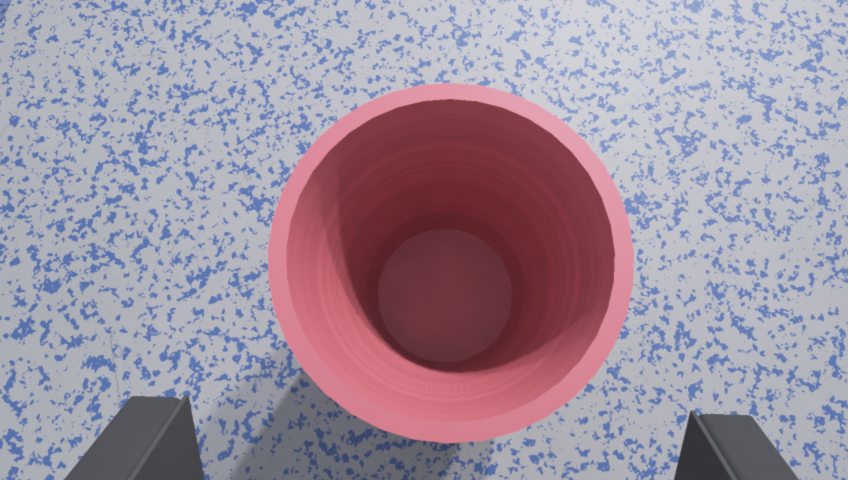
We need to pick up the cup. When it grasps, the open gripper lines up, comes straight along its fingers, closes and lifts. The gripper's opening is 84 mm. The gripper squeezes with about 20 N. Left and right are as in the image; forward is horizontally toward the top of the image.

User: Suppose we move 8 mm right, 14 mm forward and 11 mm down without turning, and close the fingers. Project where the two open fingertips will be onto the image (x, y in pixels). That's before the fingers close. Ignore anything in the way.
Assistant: (267, 363) and (689, 375)

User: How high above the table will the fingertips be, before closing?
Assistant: 60 mm

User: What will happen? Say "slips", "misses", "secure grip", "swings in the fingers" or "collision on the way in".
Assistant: secure grip
